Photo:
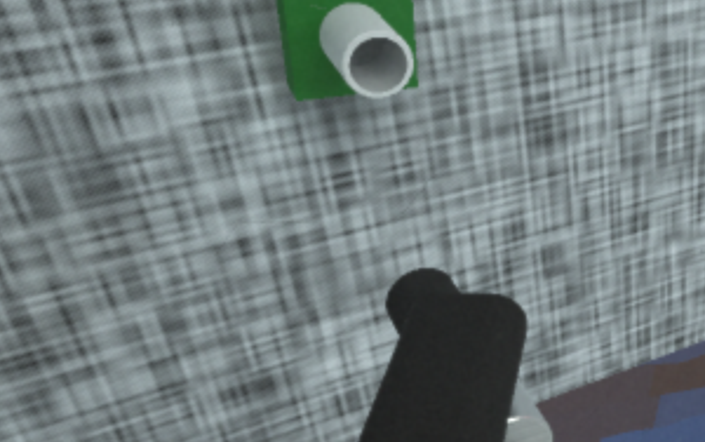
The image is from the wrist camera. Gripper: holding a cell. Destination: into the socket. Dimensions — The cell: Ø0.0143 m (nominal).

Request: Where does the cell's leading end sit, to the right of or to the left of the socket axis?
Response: left

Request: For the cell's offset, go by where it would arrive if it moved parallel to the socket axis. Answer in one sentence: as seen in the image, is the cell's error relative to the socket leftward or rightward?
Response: Its error is leftward.

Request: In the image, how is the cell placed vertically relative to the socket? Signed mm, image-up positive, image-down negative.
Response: -21.8 mm

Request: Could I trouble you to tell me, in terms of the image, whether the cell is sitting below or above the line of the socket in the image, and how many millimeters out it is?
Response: Below, 21.8 mm
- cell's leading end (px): [420, 297]
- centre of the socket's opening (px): [378, 65]
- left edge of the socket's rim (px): [349, 70]
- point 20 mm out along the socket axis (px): [401, 92]
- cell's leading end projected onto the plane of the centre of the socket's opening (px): [335, 155]
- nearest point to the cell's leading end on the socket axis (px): [479, 184]
